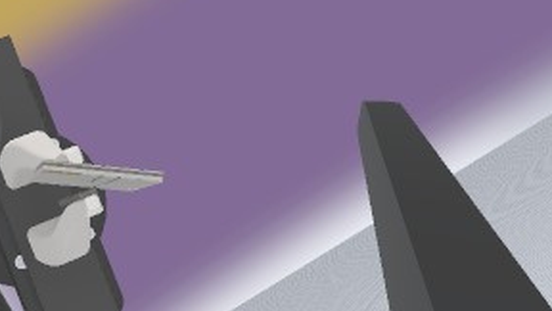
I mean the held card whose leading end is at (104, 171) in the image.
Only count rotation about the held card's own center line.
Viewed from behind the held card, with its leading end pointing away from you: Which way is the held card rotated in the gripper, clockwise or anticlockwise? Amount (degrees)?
Anticlockwise, 27°
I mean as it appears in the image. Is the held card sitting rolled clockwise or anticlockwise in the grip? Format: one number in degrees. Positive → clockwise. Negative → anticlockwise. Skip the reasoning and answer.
27
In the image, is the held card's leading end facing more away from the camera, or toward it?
Toward
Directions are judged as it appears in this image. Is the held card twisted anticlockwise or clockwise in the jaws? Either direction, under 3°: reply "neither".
Clockwise
